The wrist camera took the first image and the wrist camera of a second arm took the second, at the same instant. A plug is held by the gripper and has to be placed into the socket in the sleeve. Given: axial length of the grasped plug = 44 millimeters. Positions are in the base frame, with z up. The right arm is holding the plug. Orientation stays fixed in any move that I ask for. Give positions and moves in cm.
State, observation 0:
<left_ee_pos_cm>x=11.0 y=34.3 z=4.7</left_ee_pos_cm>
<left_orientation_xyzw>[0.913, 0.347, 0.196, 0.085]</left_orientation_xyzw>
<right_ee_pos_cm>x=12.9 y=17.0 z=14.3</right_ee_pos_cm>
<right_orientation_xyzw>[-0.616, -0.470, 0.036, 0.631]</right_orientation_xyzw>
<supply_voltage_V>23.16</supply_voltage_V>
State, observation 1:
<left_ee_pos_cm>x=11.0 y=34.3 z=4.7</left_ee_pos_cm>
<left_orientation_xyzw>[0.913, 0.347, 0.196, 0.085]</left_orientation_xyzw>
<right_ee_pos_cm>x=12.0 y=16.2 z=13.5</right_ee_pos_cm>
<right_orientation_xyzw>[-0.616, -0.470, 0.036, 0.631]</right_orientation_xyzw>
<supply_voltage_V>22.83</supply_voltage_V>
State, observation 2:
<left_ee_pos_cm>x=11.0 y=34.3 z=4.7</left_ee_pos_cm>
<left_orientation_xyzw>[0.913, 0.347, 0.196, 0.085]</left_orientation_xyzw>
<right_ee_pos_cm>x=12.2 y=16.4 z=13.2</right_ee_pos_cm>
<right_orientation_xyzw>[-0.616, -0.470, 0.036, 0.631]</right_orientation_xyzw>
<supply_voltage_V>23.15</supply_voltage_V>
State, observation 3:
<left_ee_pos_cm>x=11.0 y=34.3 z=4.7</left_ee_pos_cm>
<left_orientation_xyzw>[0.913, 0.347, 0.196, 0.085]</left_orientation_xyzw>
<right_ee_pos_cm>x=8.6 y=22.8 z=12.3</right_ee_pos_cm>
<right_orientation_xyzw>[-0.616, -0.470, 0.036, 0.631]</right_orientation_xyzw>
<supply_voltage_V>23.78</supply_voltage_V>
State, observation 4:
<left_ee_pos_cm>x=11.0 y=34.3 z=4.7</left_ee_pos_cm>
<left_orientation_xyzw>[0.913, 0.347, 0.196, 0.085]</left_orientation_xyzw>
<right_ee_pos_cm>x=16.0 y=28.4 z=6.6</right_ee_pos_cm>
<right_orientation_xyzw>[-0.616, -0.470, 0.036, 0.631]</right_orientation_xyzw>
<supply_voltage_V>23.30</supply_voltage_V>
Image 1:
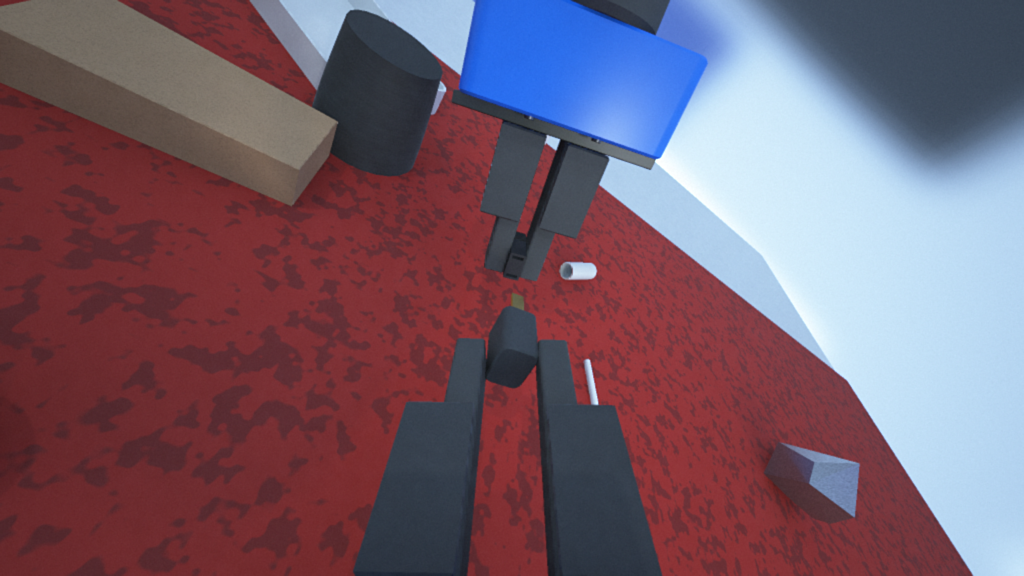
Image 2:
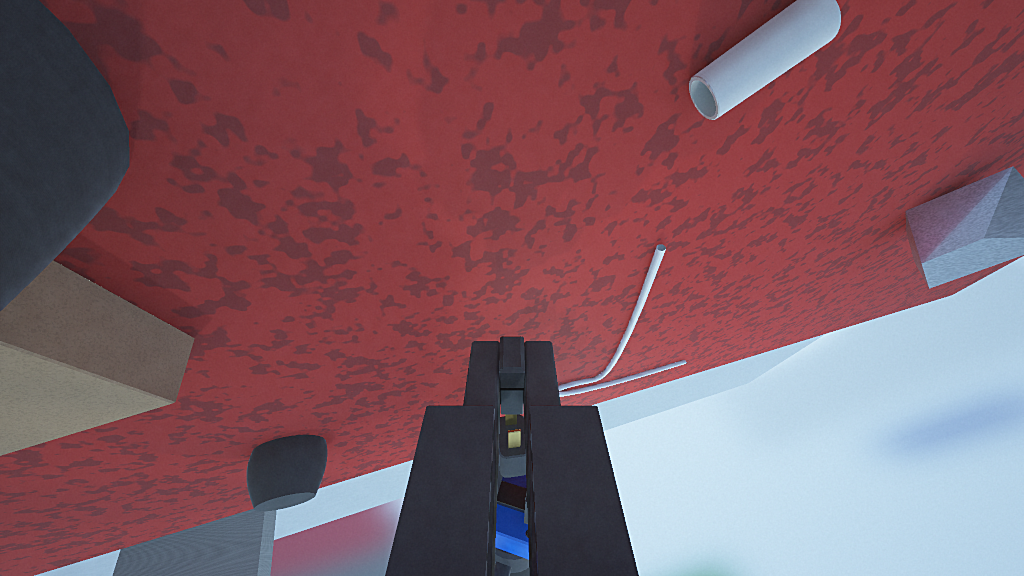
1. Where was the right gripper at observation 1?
x=12.0 y=16.2 z=13.5
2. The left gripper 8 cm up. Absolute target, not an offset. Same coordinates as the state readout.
x=11.0 y=34.3 z=12.7
